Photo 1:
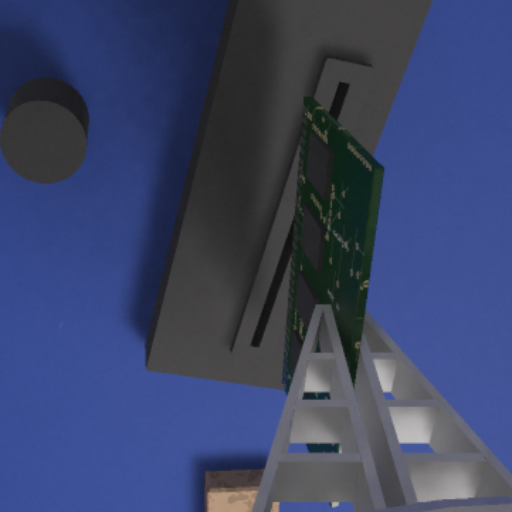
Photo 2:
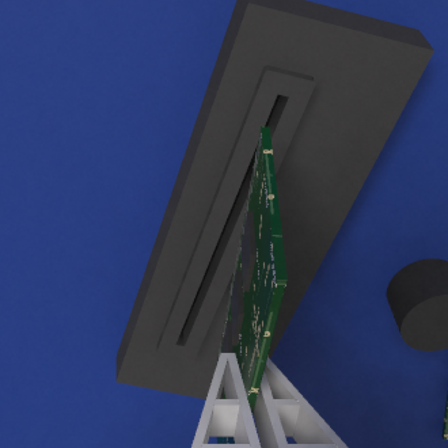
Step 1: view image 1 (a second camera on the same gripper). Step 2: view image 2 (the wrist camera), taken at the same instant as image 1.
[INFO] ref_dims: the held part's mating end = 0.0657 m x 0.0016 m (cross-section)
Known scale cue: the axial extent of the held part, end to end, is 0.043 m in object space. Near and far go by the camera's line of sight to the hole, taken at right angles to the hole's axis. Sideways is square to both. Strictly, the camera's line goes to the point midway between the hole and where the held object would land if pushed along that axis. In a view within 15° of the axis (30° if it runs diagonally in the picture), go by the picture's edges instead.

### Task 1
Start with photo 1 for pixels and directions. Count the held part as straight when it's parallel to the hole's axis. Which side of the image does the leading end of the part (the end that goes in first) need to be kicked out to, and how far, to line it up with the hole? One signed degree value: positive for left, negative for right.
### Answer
-4.6°
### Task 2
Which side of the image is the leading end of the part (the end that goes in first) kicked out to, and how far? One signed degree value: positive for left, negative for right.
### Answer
4.6°
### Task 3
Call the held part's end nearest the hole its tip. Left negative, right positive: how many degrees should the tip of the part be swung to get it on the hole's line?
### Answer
4.6°
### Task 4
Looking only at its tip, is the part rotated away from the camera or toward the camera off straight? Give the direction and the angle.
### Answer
Away from the camera, 3.2°
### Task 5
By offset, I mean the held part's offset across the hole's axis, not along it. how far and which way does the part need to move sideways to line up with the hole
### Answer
1.8 mm right
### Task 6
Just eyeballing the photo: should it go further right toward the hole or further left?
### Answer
It should go further right.
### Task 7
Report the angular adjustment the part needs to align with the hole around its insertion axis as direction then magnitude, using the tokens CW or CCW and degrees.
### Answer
CW 12.4
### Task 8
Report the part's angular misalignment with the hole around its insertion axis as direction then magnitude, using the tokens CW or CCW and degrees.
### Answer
CCW 12.4
